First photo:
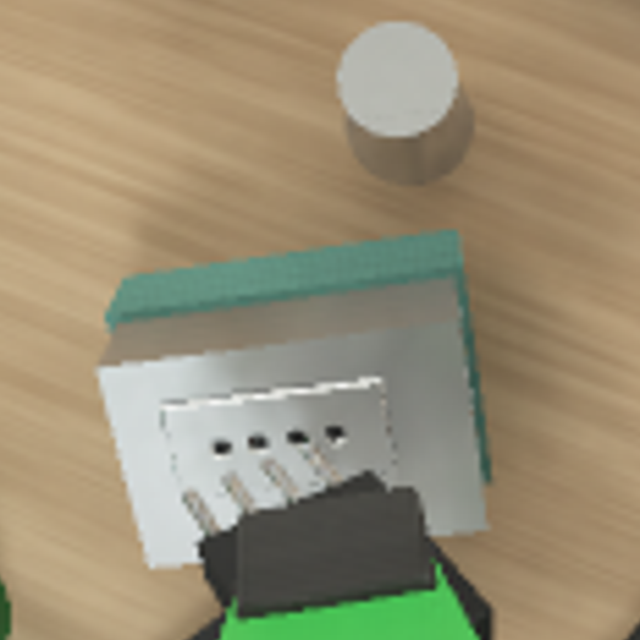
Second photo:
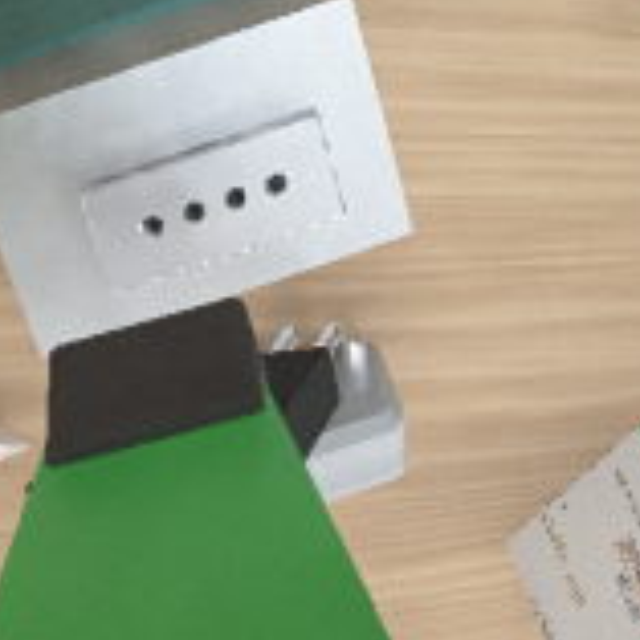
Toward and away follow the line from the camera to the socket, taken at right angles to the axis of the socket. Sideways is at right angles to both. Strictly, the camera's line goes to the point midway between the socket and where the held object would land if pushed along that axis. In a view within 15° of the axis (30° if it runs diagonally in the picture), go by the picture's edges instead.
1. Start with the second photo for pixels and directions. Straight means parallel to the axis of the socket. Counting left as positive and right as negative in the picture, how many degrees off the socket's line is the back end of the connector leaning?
26°
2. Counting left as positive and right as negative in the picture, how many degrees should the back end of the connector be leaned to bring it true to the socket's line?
-26°
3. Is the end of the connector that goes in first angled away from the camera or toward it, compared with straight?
away
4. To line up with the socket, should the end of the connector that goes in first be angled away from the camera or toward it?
toward
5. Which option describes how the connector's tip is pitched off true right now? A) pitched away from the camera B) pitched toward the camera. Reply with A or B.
A
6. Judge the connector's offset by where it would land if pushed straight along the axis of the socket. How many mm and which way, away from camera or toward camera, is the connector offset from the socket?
7 mm away from the camera.
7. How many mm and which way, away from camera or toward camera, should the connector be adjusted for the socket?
7 mm toward the camera.
